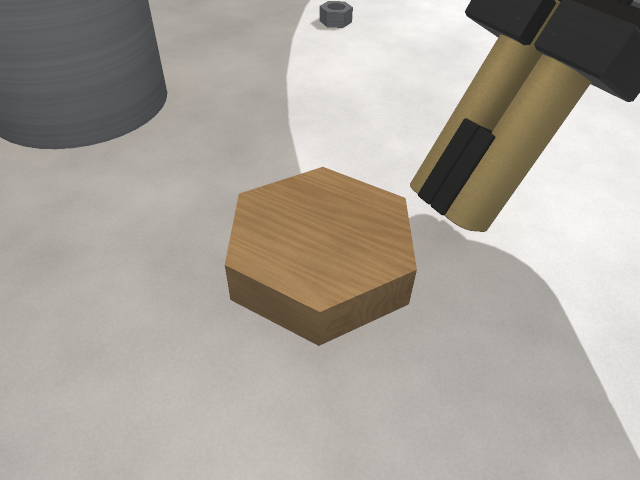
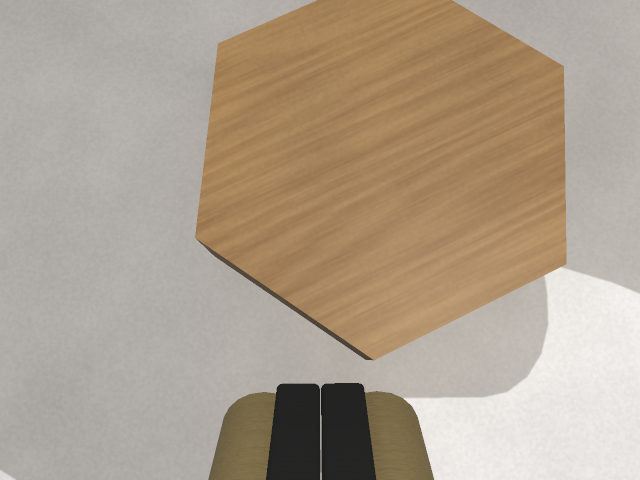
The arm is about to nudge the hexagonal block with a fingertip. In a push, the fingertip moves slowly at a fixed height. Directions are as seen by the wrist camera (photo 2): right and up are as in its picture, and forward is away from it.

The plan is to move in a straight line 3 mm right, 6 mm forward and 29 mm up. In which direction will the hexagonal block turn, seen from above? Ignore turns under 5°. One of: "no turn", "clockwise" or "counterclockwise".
no turn

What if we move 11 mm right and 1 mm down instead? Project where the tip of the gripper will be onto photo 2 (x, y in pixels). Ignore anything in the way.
(390, 453)

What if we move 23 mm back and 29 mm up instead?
(321, 281)

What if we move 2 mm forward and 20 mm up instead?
(320, 325)
